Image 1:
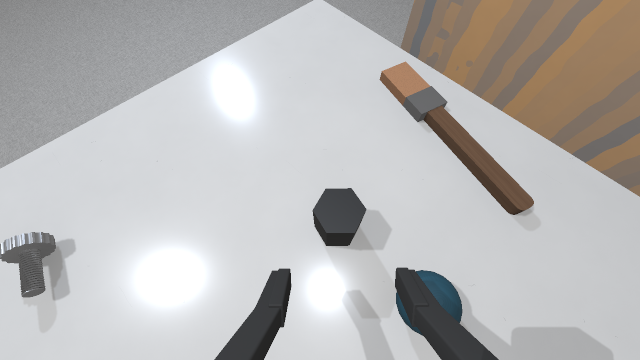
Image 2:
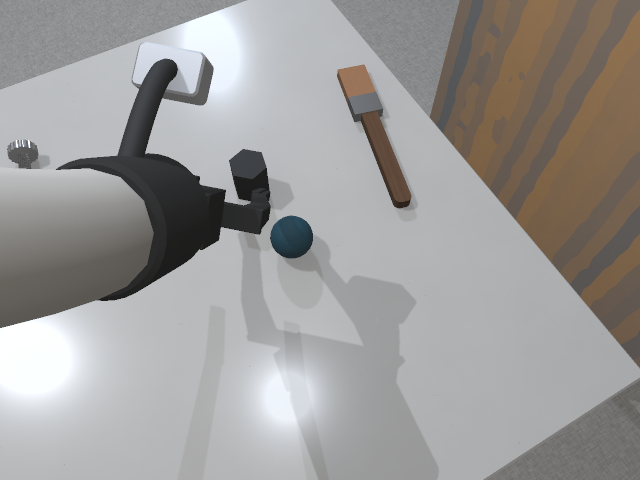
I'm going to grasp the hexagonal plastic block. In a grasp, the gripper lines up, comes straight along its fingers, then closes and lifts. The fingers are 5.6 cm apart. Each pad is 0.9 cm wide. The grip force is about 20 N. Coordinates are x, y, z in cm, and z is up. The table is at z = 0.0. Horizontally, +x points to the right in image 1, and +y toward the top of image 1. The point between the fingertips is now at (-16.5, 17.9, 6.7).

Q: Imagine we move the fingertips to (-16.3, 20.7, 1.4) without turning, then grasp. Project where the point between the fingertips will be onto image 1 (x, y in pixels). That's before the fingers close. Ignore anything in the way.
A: (340, 246)

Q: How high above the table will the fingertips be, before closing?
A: 1.4 cm

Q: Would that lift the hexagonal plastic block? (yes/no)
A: no

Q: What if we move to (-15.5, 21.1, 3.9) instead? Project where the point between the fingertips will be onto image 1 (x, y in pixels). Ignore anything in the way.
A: (353, 232)

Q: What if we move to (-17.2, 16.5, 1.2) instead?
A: (328, 305)

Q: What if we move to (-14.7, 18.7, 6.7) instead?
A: (375, 261)

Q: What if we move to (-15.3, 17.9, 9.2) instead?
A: (373, 271)

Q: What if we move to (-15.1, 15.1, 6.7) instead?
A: (374, 337)

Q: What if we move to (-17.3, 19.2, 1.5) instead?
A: (327, 265)

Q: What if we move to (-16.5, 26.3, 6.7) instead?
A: (338, 146)
